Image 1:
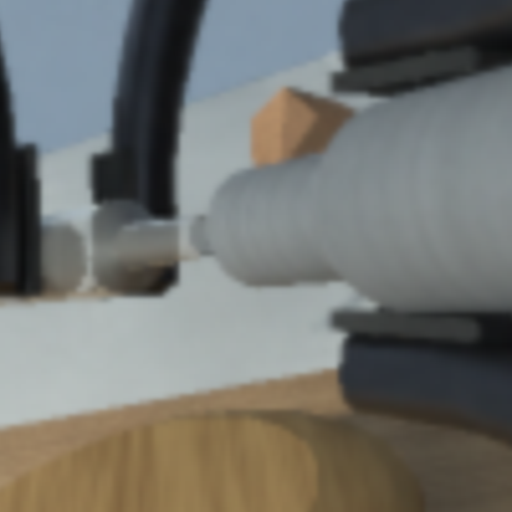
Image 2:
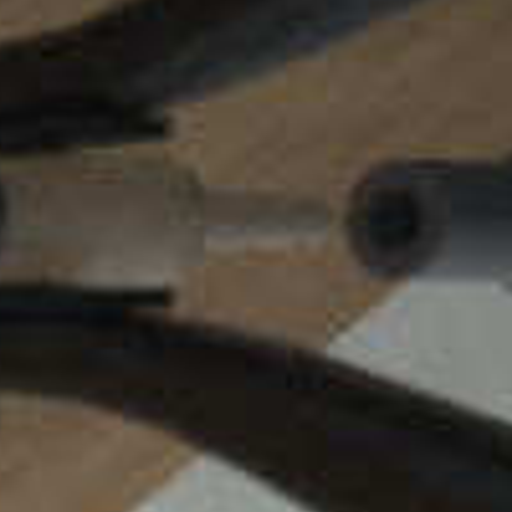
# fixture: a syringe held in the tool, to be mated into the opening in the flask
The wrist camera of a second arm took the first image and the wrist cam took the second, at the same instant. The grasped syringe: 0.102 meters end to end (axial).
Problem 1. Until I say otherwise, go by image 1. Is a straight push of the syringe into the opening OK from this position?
Yes. It's lined up and straight, so guide it straight in.
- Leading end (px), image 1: [206, 235]
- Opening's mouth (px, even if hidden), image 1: [256, 228]
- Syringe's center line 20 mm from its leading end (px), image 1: [126, 247]
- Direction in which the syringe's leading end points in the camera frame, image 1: [0.38, -0.07, -0.92]
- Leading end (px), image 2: [317, 220]
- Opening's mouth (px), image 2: [393, 220]
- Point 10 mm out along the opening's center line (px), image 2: [322, 220]
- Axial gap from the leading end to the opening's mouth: 11 mm
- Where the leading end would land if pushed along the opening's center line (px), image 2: [393, 220]
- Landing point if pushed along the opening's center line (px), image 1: [256, 228]
